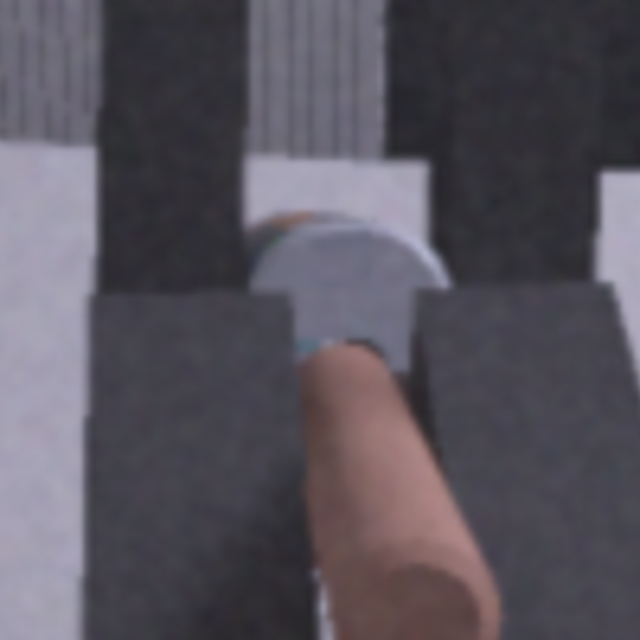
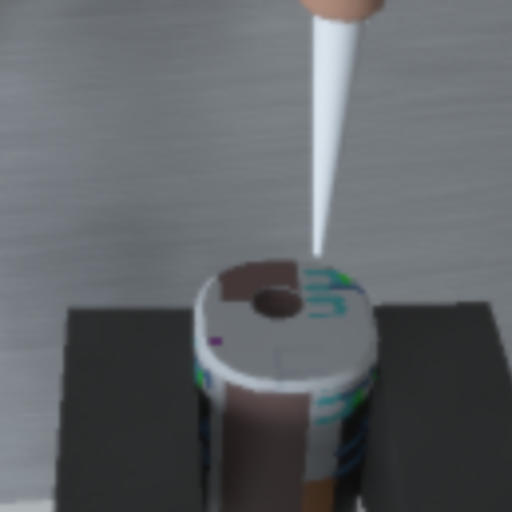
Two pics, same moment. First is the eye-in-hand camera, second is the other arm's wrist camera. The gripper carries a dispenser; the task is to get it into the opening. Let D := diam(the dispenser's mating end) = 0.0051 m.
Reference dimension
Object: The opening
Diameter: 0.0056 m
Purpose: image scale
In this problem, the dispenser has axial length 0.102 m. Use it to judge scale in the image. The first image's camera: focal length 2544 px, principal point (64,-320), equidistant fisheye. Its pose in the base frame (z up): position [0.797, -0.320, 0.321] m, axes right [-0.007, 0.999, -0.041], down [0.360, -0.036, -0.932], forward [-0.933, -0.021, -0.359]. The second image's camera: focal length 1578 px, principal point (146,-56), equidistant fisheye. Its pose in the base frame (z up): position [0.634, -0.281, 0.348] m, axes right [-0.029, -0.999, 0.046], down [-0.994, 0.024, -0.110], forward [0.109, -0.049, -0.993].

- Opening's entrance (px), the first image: (357,369)
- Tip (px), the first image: (324,348)
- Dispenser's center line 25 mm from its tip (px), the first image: (338,390)
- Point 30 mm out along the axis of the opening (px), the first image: (390,400)
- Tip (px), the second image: (318,253)
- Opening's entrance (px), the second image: (277,302)
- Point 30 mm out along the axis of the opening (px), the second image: (290,54)
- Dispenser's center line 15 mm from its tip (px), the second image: (330,122)
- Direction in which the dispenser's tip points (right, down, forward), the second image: [-0.03, 0.92, 0.38]
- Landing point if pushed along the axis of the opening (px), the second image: (313,316)
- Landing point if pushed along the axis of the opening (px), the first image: (317,341)

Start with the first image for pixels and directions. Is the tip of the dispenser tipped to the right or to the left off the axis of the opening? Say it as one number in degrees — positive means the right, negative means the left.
+2

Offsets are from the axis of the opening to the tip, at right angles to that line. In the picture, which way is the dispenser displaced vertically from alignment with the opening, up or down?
Up

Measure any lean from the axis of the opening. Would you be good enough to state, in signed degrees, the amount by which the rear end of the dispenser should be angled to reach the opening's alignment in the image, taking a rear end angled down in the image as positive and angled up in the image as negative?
-3°
